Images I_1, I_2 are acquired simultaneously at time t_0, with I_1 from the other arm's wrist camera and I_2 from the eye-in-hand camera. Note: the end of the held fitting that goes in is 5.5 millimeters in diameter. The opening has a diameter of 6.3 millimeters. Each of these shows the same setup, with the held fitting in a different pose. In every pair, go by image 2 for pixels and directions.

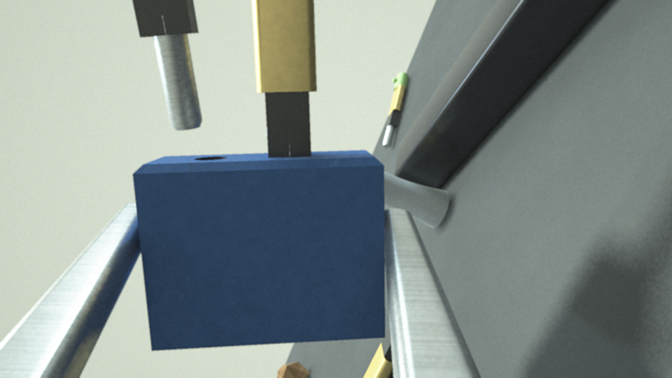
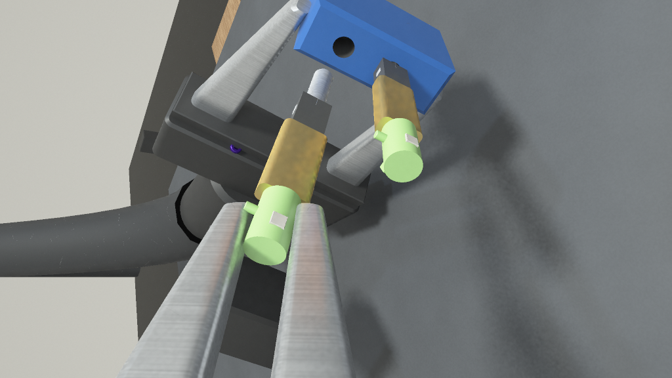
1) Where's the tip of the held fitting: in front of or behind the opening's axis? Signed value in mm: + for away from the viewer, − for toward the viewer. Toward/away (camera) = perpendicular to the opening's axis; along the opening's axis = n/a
6.3

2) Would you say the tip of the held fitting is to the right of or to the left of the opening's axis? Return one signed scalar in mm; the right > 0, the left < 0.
-4.9

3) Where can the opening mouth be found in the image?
[343, 47]

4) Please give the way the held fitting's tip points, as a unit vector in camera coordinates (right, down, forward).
[0.15, -0.69, 0.71]

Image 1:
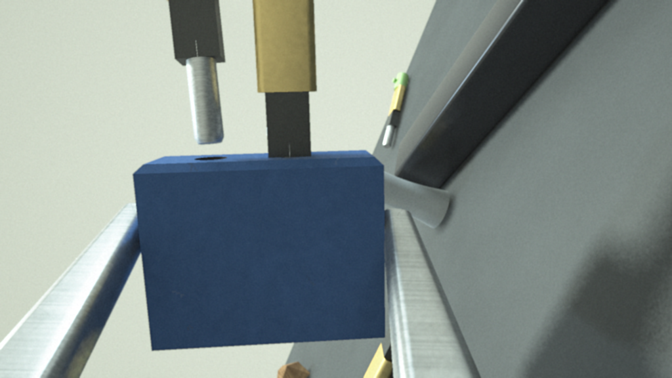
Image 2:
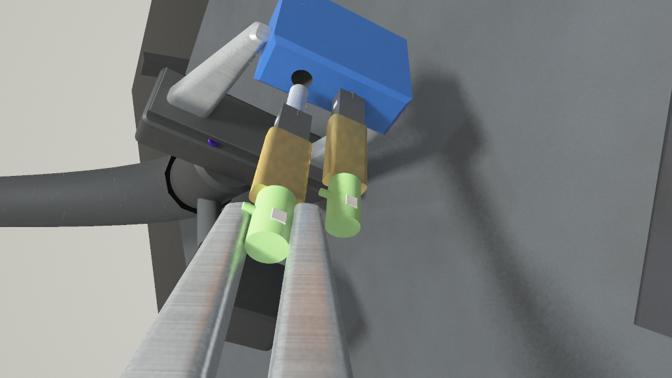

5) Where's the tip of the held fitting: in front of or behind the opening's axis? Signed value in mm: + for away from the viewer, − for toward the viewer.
2.1

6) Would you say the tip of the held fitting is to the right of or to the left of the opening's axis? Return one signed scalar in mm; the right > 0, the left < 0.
-0.1

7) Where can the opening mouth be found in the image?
[301, 79]

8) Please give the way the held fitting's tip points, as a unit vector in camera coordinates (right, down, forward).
[0.03, -0.62, 0.78]
